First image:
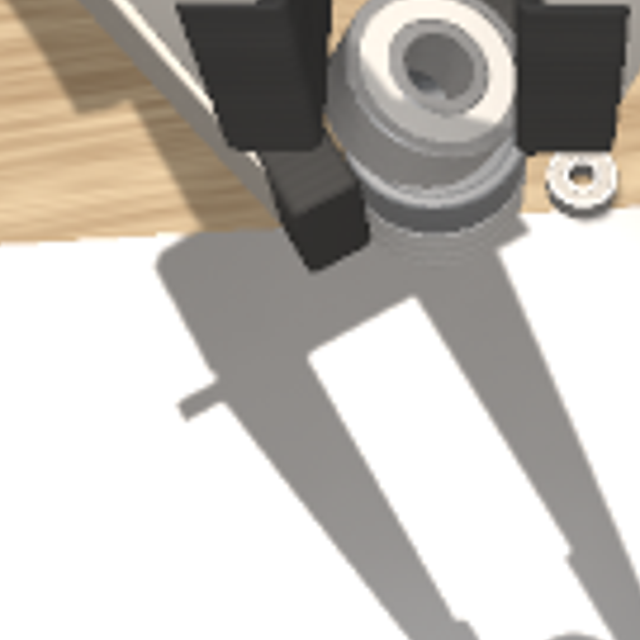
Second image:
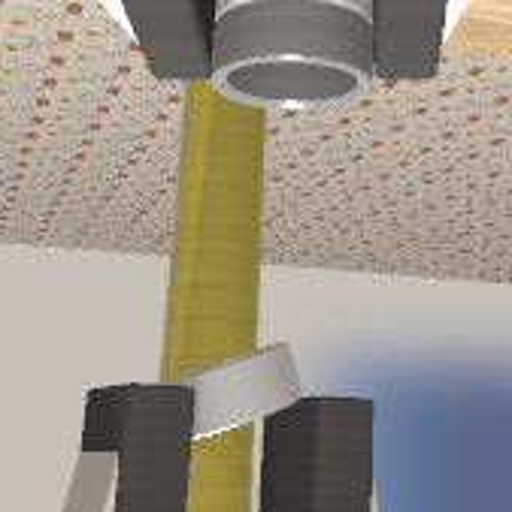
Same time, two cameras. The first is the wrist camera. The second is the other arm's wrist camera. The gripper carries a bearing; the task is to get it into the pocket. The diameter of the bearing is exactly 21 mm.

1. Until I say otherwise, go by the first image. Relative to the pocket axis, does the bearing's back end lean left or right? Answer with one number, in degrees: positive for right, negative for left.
+20
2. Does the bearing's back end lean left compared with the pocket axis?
no
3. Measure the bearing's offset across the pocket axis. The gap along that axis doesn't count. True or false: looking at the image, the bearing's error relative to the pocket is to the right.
False
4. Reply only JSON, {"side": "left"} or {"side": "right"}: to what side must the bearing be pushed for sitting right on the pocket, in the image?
{"side": "right"}
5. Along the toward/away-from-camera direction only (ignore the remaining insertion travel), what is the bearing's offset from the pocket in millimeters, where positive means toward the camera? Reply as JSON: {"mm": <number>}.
{"mm": 17.6}
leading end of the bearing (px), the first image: [413, 101]
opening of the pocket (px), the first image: [434, 120]
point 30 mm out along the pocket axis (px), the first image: [429, 15]
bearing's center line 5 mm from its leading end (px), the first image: [427, 81]
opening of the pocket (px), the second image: [292, 86]
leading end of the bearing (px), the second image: [225, 362]
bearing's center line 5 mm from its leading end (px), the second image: [234, 393]
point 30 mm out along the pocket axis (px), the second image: [285, 272]
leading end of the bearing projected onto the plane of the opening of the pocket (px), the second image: [239, 113]
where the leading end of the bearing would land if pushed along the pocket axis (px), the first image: [423, 239]
